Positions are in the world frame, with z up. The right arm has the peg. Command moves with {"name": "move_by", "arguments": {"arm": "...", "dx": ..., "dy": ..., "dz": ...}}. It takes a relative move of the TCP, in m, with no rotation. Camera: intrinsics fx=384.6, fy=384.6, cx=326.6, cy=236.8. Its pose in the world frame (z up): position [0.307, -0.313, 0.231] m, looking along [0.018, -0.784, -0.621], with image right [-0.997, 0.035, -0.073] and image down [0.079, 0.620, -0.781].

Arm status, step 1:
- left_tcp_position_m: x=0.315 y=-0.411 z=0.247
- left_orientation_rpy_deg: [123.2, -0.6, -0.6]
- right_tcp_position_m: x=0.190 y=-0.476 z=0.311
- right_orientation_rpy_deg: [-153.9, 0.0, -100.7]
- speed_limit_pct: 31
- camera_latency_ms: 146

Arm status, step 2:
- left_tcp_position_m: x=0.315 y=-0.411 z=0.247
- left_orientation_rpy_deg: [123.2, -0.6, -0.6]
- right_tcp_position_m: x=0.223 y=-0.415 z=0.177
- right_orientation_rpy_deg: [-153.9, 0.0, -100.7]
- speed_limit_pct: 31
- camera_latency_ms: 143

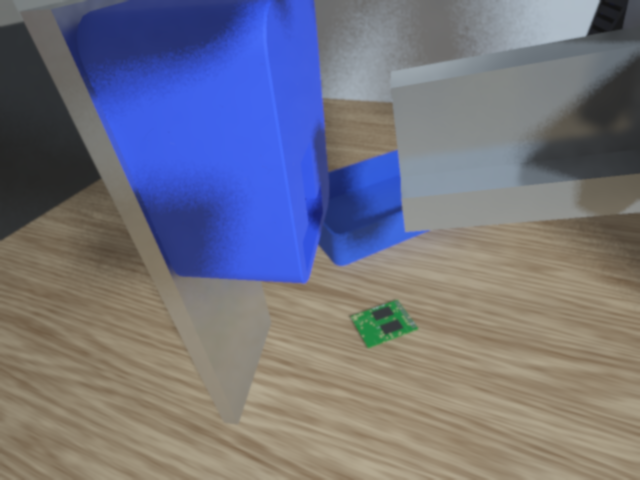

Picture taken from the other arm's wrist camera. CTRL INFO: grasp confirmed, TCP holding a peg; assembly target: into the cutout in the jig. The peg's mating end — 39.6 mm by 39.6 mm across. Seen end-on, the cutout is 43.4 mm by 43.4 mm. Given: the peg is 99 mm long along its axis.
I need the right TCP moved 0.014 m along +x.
{"name": "move_by", "arguments": {"arm": "right", "dx": 0.014, "dy": 0.000, "dz": 0.000}}
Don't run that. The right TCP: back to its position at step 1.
{"name": "move_by", "arguments": {"arm": "right", "dx": -0.033, "dy": -0.061, "dz": 0.134}}
